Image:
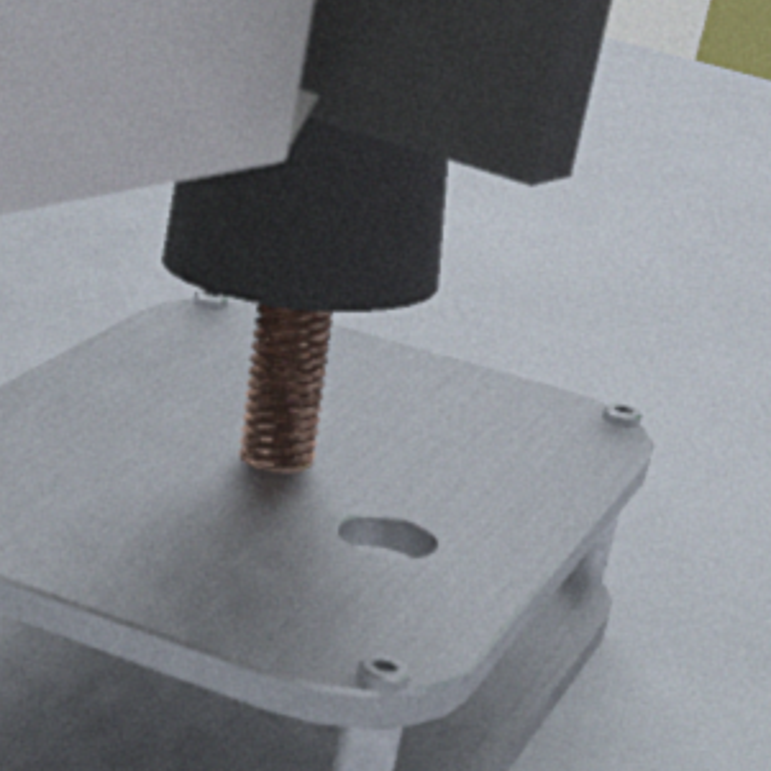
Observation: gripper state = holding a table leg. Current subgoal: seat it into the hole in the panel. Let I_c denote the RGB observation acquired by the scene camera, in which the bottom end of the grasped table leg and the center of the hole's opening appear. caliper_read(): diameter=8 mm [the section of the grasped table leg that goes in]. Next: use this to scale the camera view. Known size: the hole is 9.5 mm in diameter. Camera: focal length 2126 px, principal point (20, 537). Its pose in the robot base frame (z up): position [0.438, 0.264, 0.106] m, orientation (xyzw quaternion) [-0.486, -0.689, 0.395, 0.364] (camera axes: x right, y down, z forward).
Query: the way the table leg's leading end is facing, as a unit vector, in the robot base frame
[0.02, 0.06, -1.00]
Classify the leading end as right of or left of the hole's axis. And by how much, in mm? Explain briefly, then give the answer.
Leading end at (276, 460), hole at (386, 535)
Gap along the axis ≈ 0.4 mm
Pushed straight in, it lands at (275, 463)
Its miss has a component of 123.0 px left
Scale that way ≈ 10.12 px/mm
Offset = 123.0 / 10.12 = 12.2 mm
Final answer: left, 12.2 mm
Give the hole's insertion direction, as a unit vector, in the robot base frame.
[0.00, 0.00, -1.00]
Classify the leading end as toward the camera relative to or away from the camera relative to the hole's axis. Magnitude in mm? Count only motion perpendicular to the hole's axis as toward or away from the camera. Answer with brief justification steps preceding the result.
Leading end at (276, 460), hole at (386, 535)
Gap along the axis ≈ 0.4 mm
Pushed straight in, it lands at (275, 463)
Its miss has a component of 50.1 px away from the camera
Scale that way ≈ 3.87 px/mm
Offset = 50.1 / 3.87 = 12.9 mm
Final answer: away, 12.9 mm
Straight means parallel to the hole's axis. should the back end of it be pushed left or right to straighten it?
right
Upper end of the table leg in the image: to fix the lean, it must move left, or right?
right
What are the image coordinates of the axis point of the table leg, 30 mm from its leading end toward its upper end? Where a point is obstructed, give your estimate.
(311, 172)
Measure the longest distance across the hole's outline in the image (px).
98 px
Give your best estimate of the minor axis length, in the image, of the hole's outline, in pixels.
38 px
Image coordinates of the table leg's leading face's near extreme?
(272, 472)
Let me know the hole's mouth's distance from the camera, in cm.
20.8 cm
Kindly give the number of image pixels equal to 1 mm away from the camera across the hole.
4.1
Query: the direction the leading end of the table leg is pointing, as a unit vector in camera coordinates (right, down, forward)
[-0.07, 0.92, 0.39]
